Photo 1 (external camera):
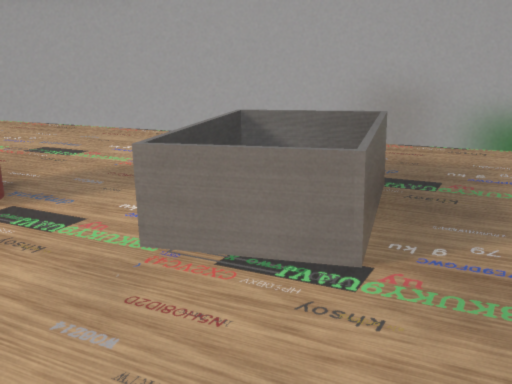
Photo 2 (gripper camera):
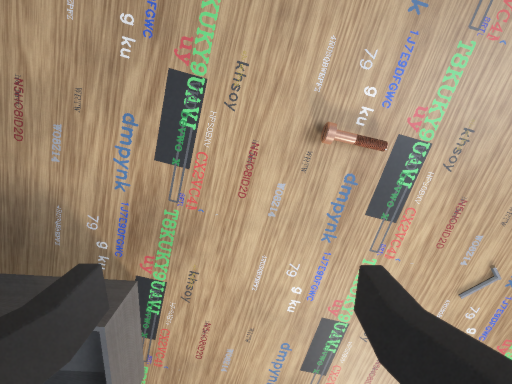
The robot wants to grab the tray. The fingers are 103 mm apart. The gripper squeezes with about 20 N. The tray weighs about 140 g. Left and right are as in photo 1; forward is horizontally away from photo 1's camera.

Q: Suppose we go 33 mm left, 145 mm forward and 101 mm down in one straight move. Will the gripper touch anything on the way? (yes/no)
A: yes
